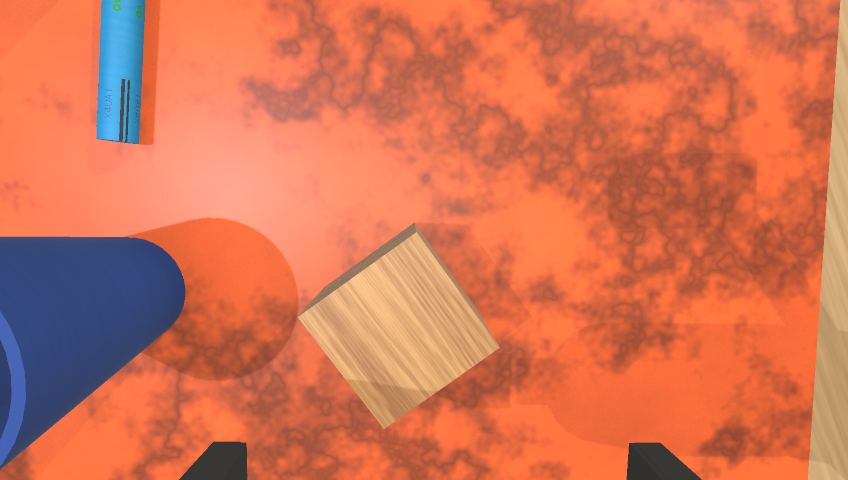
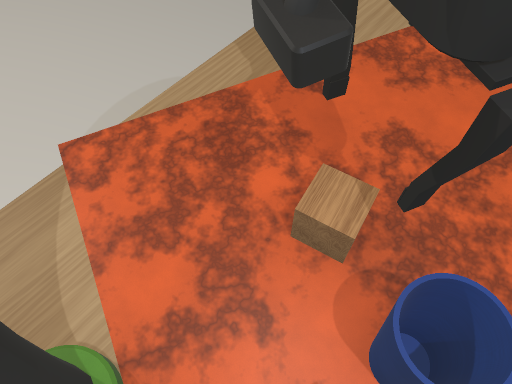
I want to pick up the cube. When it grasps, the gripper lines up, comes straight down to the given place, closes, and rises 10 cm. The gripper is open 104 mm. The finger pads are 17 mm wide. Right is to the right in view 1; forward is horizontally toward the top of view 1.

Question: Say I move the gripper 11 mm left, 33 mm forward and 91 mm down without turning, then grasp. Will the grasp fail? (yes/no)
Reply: no

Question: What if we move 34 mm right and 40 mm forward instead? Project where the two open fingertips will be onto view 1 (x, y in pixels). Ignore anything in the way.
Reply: (373, 324) and (757, 328)

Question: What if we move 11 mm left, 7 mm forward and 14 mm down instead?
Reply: (224, 423) and (570, 424)

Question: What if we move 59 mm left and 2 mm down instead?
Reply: (29, 470) and (413, 470)

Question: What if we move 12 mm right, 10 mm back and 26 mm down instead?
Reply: (313, 451) and (624, 452)

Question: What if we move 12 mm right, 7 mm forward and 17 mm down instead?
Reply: (304, 416) and (639, 417)

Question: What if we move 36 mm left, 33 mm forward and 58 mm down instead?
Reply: (202, 302) and (471, 305)
